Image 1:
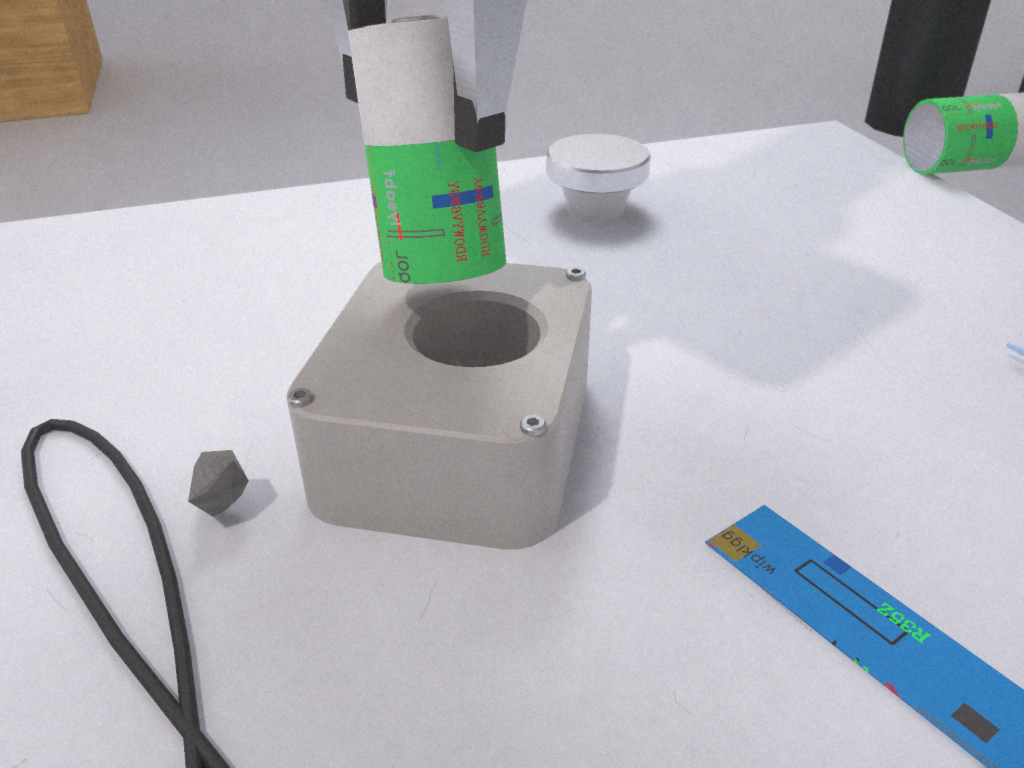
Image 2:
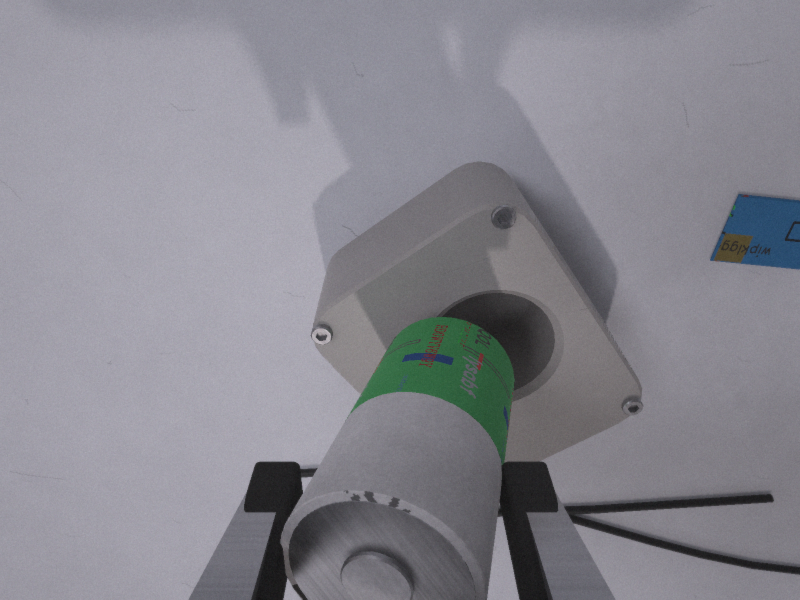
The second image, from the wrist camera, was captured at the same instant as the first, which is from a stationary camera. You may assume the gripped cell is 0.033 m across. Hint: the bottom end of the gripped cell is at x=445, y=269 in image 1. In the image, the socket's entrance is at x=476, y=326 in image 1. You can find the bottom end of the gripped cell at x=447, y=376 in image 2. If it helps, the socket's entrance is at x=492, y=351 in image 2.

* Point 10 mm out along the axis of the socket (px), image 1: x=475, y=293
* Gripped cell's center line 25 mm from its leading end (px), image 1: x=433, y=173
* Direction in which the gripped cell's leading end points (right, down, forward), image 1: [0.09, 0.93, 0.35]
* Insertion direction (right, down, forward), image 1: [0.01, 0.81, 0.58]
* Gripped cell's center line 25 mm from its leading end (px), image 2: x=426, y=436
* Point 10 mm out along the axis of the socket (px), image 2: x=498, y=374
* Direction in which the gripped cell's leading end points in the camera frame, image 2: [0.26, -0.38, 0.89]
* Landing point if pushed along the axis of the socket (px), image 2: x=444, y=348
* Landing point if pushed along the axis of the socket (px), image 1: x=447, y=306
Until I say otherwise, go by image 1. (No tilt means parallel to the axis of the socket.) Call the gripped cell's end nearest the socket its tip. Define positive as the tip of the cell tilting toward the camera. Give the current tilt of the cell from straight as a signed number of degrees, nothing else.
16
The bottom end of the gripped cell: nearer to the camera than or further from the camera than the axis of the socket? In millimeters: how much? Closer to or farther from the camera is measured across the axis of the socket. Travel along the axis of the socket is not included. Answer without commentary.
10.8 mm further
